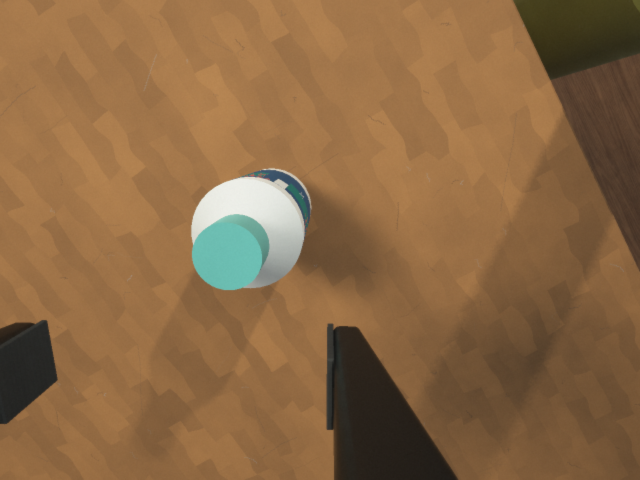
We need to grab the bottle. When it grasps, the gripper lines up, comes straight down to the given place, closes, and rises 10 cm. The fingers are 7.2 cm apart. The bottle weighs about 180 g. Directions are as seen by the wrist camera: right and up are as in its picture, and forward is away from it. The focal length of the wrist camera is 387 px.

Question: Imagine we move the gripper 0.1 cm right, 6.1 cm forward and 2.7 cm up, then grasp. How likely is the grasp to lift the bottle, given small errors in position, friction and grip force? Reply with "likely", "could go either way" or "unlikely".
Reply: likely

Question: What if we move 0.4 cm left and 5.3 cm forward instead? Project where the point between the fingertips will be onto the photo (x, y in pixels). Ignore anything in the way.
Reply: [223, 313]

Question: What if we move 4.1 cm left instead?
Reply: [33, 352]

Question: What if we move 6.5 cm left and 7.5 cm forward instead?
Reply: [102, 304]

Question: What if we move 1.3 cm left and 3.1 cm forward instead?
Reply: [181, 325]
